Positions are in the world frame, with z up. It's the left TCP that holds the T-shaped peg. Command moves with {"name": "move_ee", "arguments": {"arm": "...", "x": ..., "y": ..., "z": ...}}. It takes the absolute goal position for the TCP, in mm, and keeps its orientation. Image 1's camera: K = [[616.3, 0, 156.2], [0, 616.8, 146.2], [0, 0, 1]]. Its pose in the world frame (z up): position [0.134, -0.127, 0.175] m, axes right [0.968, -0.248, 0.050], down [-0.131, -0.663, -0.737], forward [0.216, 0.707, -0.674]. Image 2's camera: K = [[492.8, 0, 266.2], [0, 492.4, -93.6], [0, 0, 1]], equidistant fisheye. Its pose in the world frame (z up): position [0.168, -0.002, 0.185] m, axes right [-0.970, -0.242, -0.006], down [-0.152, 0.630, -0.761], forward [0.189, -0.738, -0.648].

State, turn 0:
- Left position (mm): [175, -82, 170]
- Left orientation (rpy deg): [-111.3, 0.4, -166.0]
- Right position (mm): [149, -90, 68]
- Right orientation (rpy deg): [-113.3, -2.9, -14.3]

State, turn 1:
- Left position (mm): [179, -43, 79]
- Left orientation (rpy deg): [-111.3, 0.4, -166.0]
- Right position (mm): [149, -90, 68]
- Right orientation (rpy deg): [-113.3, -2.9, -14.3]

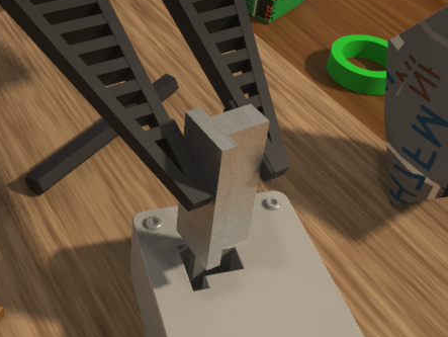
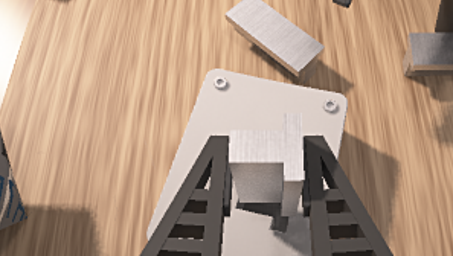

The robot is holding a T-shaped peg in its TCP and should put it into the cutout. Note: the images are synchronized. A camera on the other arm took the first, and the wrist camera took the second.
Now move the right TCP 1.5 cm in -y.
{"name": "move_ee", "arguments": {"arm": "right", "x": 149, "y": -105, "z": 68}}
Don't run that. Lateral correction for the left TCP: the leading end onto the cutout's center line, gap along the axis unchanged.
{"name": "move_ee", "arguments": {"arm": "left", "x": 180, "y": -42, "z": 79}}
